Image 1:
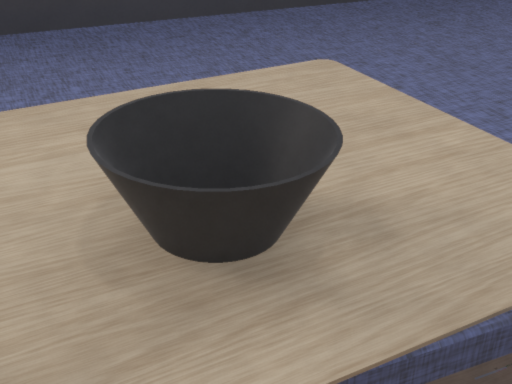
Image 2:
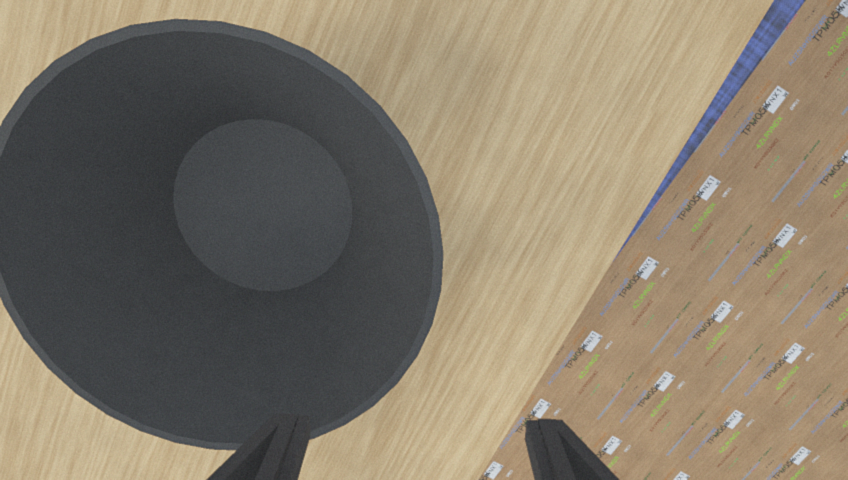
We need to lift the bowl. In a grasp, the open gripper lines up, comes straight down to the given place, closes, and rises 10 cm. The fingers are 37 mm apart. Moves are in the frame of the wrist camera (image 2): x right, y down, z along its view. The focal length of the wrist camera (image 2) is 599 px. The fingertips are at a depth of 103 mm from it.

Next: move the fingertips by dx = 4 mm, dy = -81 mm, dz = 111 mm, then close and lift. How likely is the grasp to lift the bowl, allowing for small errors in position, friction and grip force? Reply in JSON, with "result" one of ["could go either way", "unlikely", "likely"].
{"result": "unlikely"}

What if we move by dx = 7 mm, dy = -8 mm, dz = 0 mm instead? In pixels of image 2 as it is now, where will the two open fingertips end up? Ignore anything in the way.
[350, 379] and [564, 383]

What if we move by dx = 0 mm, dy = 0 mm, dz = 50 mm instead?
[348, 364] and [493, 367]

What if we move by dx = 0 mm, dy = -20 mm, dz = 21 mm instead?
[330, 295] and [507, 298]

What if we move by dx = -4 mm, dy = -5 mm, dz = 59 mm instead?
[336, 340] and [472, 343]
